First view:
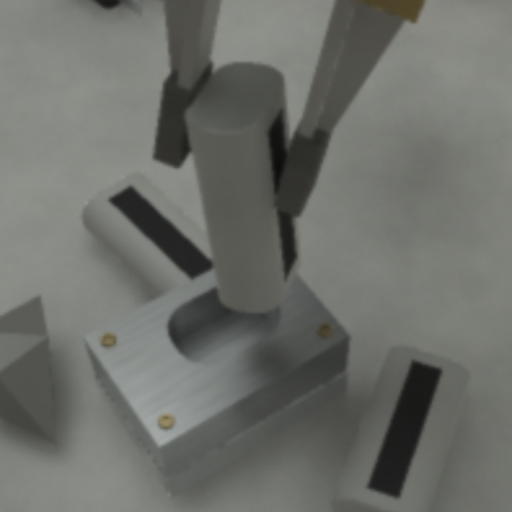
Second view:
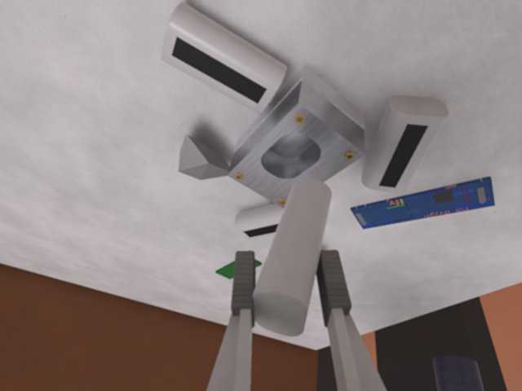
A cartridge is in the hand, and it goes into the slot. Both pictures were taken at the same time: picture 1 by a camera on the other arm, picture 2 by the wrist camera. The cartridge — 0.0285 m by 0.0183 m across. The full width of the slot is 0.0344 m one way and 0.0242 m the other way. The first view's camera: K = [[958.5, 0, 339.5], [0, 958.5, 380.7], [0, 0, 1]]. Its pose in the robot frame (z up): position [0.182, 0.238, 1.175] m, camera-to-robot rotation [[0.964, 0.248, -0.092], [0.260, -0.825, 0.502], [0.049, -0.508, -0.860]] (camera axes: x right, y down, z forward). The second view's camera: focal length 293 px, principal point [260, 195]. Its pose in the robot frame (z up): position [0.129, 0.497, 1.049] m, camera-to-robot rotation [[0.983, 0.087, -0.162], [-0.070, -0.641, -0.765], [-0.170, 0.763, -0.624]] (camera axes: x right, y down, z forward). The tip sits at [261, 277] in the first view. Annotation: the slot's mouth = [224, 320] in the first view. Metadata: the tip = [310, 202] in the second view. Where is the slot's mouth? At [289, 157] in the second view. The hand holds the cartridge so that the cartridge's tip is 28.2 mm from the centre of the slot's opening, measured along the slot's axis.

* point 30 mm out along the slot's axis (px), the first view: [218, 259]
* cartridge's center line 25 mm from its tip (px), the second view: [298, 242]
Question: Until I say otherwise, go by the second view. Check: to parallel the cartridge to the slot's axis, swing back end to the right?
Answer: yes
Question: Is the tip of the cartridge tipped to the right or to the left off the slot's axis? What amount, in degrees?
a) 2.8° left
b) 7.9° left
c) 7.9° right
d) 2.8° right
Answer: c
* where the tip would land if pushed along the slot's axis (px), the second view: [313, 161]
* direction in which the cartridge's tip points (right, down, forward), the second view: [0.30, -0.65, 0.70]
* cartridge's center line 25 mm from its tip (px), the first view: [251, 205]
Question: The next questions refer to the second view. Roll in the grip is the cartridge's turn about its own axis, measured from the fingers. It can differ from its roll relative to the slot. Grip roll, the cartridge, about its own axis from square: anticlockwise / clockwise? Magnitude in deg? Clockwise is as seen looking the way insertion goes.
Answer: clockwise, 1.1°
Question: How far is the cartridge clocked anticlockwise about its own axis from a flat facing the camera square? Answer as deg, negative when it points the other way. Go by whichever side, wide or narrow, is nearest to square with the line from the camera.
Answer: 5.1
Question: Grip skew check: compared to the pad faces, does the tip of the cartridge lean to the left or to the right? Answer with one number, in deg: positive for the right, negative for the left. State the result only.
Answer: 17.4
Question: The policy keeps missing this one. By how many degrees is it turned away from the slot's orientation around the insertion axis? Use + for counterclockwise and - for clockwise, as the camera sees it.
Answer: 37.1°
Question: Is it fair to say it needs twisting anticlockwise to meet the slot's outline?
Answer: No
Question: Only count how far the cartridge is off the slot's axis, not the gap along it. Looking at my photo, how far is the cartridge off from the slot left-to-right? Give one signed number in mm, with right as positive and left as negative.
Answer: +12.7 mm
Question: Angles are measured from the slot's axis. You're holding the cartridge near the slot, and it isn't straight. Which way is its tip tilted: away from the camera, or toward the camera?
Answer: away
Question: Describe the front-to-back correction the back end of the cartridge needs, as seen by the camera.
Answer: Leaning away from the camera
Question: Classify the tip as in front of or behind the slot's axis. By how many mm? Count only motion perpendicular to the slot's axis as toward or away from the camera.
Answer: behind, 0.6 mm
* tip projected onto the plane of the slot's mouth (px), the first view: [263, 333]
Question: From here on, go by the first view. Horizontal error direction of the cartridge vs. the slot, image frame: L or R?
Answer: R
